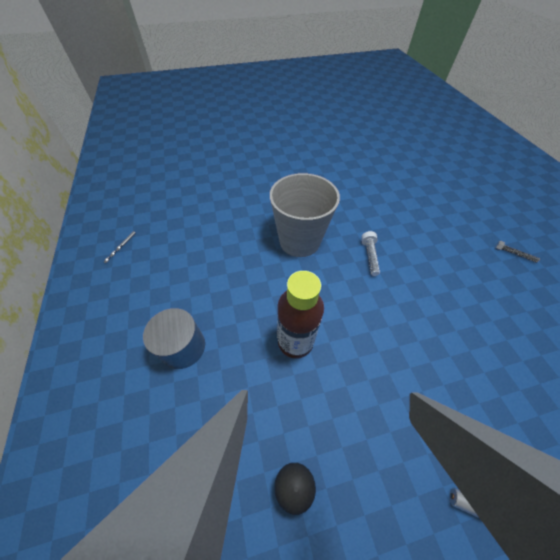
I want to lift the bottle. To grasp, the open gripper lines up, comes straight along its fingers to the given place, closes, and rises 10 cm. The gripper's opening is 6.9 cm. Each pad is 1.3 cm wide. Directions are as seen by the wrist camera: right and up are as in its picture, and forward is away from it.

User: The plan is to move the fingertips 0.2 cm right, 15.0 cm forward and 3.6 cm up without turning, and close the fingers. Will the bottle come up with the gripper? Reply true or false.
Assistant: true

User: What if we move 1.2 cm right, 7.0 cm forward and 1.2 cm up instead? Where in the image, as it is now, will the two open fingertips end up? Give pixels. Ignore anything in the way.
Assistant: [277, 339] and [378, 340]

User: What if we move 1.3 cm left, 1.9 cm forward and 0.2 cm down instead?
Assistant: [226, 390] and [365, 392]
